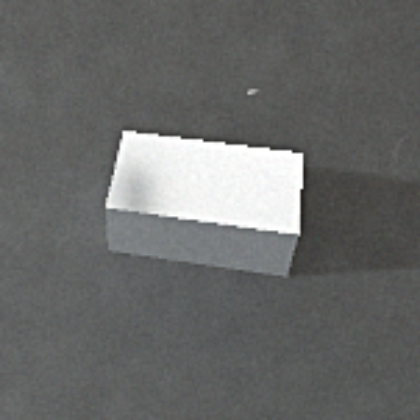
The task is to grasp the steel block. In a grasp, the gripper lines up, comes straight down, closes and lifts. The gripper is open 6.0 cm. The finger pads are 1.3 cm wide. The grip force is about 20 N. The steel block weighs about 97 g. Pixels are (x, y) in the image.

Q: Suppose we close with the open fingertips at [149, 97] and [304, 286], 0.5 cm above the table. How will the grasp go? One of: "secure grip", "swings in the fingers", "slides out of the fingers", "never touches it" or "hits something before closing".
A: secure grip
